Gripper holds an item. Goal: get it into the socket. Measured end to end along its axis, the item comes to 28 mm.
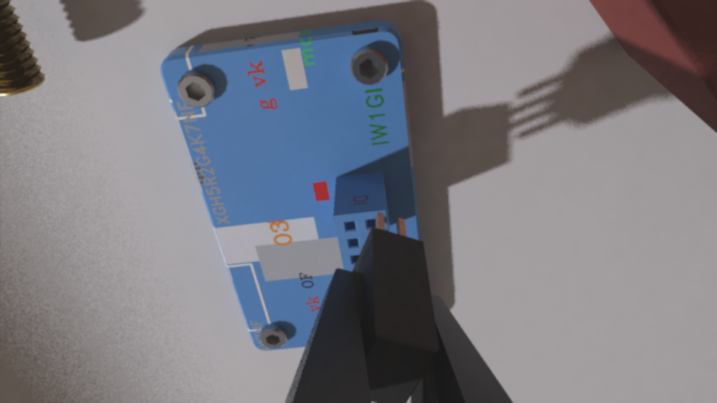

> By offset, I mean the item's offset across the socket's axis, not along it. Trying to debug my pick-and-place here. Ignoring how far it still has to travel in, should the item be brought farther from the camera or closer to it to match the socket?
Farther

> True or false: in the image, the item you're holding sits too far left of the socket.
False

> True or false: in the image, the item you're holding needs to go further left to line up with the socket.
True

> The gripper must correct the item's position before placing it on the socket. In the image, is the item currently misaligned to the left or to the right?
To the right

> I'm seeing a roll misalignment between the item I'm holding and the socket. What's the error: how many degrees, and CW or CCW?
27.2° CW
